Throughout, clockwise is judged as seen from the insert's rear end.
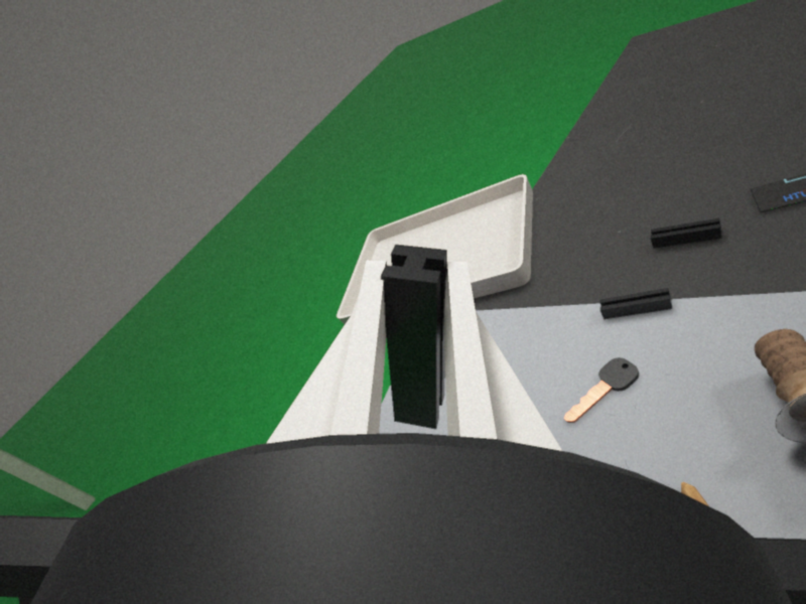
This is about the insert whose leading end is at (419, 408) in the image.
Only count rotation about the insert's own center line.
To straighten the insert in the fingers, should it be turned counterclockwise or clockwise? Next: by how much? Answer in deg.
Counterclockwise, 12.6°
